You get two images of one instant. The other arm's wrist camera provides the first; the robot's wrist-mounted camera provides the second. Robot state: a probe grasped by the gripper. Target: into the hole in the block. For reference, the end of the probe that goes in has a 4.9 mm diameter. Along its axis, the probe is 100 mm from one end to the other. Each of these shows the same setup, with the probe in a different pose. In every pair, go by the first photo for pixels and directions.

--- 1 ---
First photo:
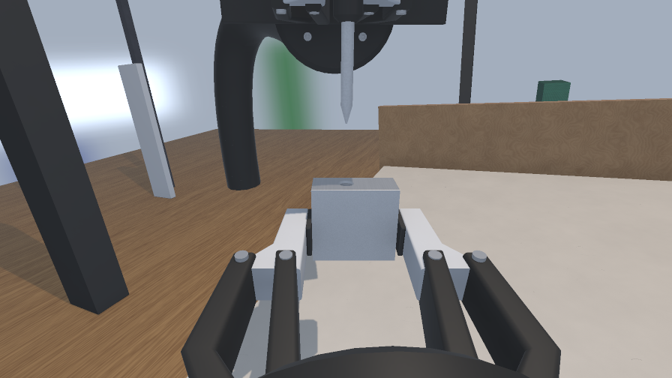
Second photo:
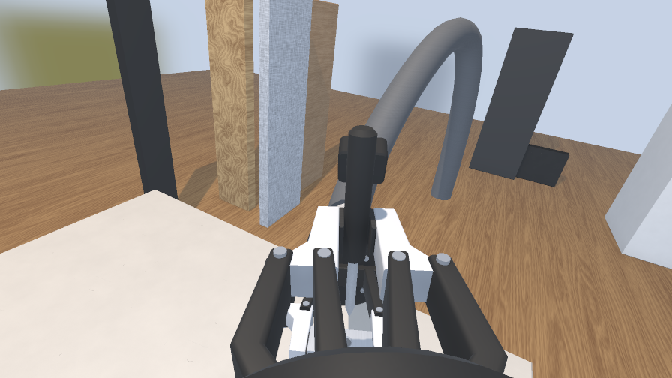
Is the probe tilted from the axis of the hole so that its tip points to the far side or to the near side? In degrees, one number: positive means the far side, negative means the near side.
1
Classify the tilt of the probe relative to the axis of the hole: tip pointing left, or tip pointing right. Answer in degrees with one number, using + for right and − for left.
0
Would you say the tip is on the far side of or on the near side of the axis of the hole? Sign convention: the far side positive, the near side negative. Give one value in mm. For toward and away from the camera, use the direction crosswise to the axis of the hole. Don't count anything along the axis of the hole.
3.8
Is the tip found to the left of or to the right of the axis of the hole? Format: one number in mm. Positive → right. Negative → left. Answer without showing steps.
-0.4
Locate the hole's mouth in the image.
[346, 183]
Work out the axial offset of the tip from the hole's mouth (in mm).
25.0 mm

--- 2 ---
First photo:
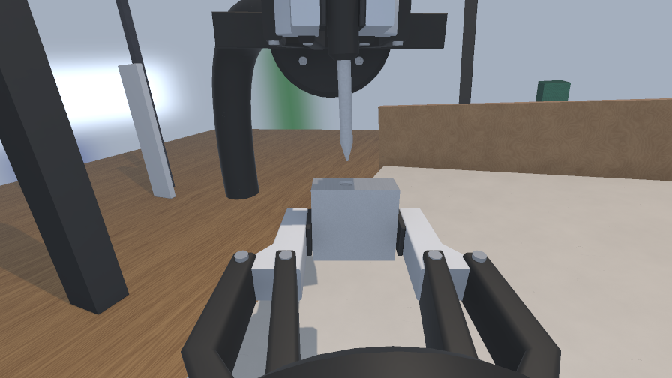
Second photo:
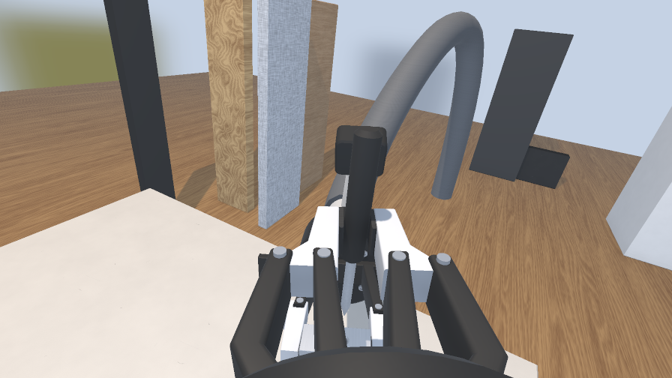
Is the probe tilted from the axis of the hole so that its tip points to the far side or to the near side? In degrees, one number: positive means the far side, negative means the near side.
0
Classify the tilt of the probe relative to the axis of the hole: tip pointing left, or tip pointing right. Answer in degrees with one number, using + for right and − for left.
3
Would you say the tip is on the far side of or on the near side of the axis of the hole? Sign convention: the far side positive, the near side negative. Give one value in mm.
-5.9
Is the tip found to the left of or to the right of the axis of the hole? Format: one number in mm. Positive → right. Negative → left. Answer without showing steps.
0.3
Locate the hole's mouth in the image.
[346, 183]
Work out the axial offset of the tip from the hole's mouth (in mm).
11.6 mm

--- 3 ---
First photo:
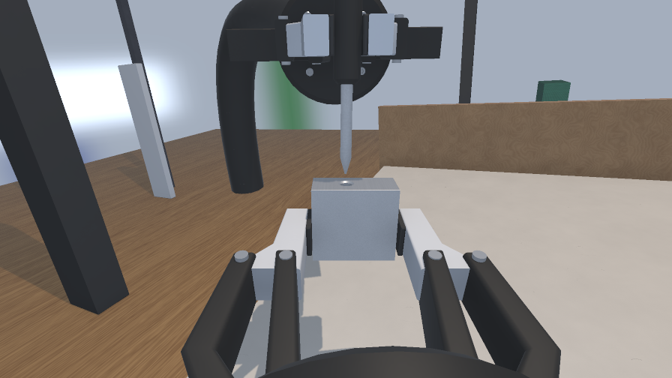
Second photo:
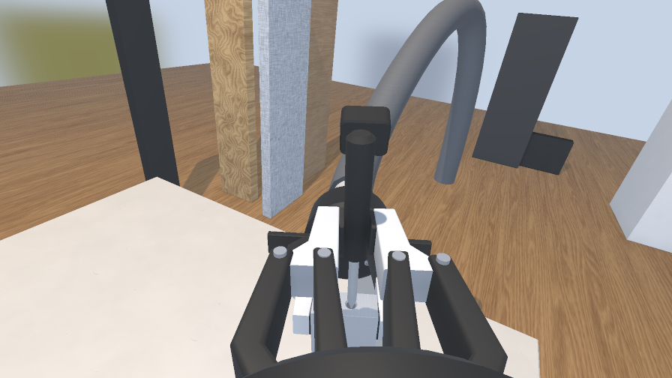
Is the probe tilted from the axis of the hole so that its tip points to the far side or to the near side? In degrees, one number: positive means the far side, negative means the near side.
-4
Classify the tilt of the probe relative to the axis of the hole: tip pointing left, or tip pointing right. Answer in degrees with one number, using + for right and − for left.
0
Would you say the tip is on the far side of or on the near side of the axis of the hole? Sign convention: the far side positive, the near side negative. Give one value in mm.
4.9
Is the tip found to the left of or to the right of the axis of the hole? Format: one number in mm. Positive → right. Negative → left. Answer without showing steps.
-0.4
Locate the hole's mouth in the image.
[346, 183]
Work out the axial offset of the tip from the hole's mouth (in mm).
2.7 mm

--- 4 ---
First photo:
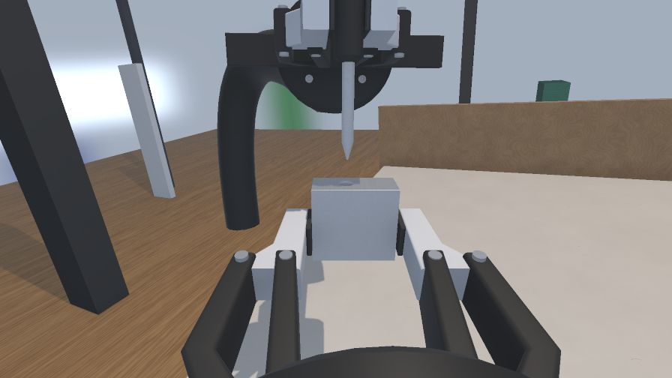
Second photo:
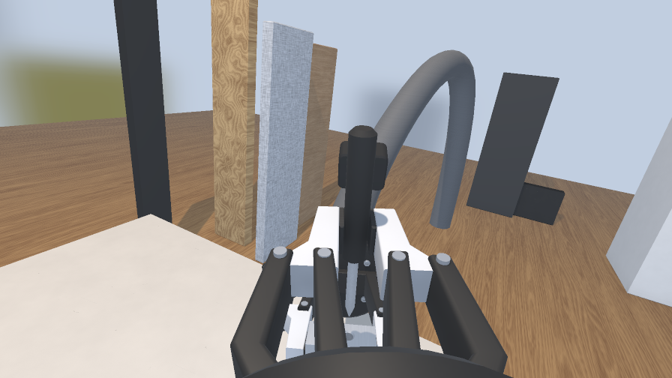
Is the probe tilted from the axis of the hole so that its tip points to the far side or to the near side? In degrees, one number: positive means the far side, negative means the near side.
-7
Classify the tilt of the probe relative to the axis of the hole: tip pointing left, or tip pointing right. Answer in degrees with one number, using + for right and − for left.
0
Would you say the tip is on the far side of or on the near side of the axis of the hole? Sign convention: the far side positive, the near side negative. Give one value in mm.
-1.9
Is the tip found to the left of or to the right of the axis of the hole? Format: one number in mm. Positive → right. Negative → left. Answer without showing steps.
0.3
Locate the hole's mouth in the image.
[346, 183]
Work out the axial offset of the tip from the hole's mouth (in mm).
11.1 mm
